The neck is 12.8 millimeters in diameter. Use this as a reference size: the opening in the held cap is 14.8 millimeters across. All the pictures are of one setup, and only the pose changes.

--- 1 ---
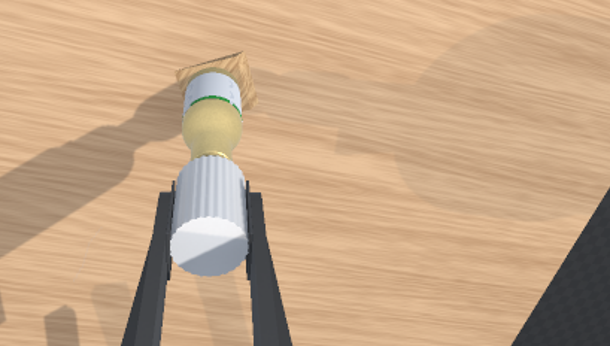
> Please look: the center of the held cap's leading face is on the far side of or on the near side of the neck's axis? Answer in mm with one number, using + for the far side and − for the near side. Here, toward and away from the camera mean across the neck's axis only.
-0.1
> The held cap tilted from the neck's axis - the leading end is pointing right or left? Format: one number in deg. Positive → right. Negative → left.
0
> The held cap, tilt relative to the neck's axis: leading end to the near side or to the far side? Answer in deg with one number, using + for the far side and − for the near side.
0
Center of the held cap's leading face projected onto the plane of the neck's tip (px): [211, 169]

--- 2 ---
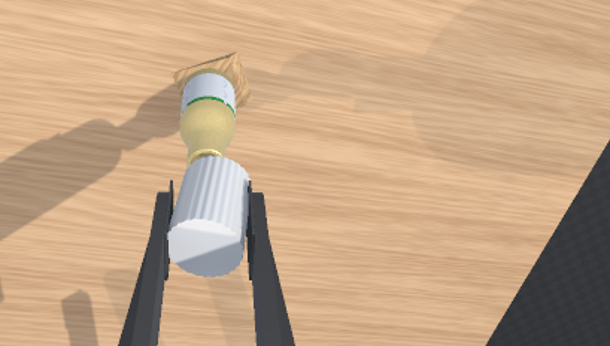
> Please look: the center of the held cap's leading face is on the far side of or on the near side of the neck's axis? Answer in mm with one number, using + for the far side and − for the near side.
-8.4
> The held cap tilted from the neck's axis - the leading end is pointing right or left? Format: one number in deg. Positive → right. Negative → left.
8
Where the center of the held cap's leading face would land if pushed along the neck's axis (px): [217, 144]

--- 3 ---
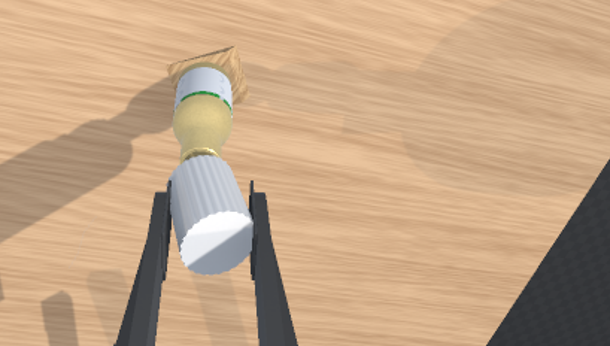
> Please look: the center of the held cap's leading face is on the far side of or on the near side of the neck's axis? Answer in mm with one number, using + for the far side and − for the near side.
-0.6
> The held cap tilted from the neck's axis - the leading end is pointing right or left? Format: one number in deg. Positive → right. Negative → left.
-14
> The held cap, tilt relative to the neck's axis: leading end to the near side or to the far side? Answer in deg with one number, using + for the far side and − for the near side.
4
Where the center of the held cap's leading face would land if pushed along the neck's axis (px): [201, 163]

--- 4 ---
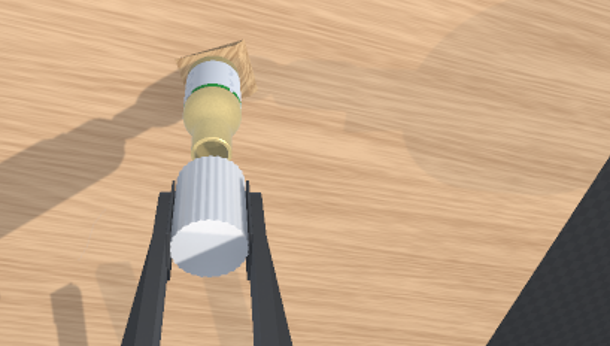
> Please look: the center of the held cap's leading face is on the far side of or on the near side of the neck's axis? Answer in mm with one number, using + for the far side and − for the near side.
0.0
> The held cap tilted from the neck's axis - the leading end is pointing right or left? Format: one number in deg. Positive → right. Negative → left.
0
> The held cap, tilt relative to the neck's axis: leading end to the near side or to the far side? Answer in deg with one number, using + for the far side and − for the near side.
0
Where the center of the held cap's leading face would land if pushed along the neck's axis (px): [211, 154]

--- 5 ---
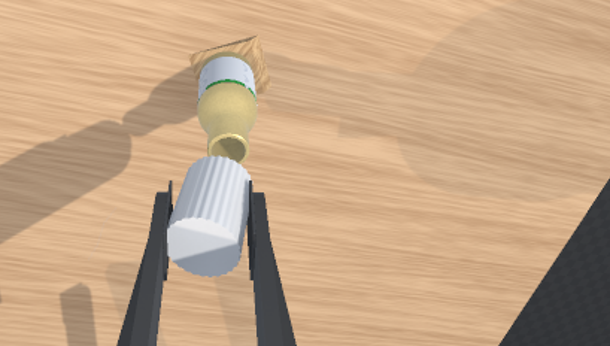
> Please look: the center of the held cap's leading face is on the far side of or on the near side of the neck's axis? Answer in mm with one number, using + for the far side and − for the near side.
3.1
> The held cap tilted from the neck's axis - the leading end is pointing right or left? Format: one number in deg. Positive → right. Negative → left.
11
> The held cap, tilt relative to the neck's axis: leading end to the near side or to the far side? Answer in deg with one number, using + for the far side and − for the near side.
1
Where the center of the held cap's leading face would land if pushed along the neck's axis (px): [219, 160]

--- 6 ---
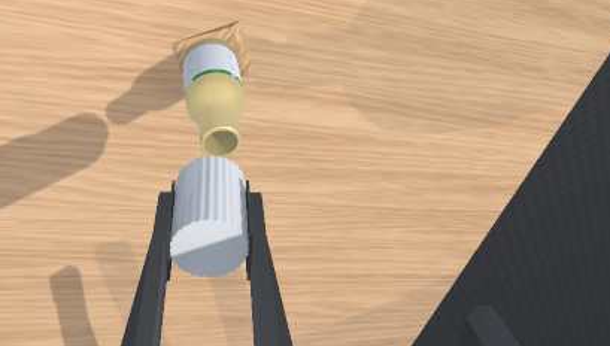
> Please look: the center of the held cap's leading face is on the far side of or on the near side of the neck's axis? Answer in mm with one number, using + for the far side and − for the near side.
2.4
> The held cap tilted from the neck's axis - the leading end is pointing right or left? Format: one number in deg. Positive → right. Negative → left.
5
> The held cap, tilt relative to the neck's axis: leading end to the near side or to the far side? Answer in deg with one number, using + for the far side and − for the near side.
6
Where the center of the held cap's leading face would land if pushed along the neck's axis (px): [207, 150]

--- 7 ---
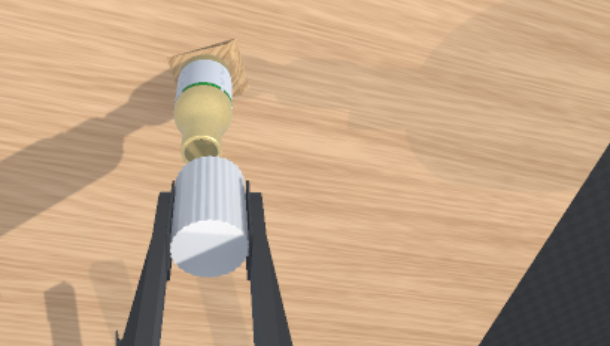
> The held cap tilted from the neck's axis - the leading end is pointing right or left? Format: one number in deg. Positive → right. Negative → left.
-1
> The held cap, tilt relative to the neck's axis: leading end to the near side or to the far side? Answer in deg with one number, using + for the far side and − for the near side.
0
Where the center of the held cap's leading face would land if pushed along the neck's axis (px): [210, 152]

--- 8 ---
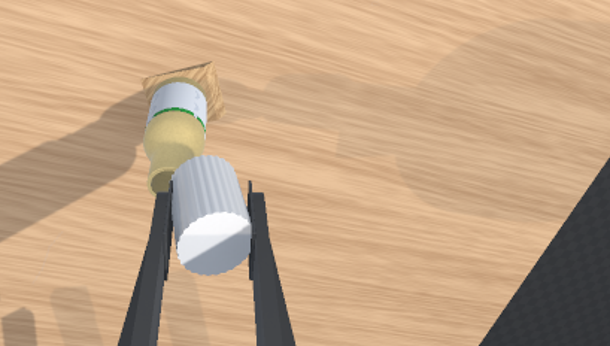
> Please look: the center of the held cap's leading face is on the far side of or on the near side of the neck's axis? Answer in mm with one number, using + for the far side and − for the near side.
-3.6
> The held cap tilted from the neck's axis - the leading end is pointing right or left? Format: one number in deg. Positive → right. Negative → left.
-10
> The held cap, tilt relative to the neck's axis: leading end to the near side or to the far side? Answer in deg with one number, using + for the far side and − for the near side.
4
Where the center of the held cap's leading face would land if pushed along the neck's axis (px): [203, 177]
